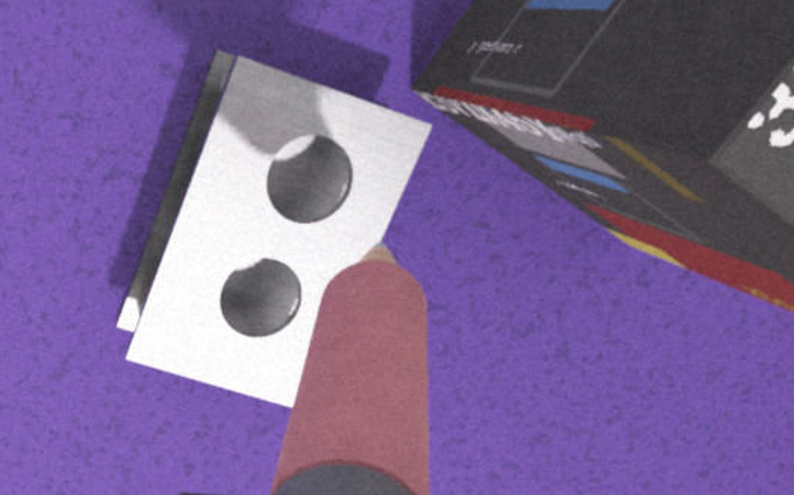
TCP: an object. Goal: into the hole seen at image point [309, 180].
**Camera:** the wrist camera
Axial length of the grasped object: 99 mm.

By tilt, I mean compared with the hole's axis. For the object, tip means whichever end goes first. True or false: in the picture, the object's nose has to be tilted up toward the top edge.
False

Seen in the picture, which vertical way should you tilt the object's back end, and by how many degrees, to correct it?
Up, 4°

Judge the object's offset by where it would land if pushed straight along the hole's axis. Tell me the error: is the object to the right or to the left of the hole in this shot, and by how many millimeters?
To the right, 7.9 millimeters

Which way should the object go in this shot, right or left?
It should go left.

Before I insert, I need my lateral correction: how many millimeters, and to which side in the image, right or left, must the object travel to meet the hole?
7.9 mm, left

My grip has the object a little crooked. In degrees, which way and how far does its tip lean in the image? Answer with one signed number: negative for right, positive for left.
-21°

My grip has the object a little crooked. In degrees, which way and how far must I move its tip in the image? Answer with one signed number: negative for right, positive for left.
21°

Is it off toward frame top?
No

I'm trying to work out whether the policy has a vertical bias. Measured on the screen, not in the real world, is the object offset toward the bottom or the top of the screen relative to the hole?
Bottom

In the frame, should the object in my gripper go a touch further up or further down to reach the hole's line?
up
